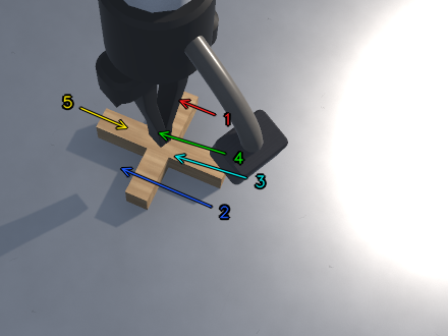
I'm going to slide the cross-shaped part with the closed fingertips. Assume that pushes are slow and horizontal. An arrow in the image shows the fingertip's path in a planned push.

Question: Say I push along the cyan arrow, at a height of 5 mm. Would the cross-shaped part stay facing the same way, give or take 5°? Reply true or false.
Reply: true
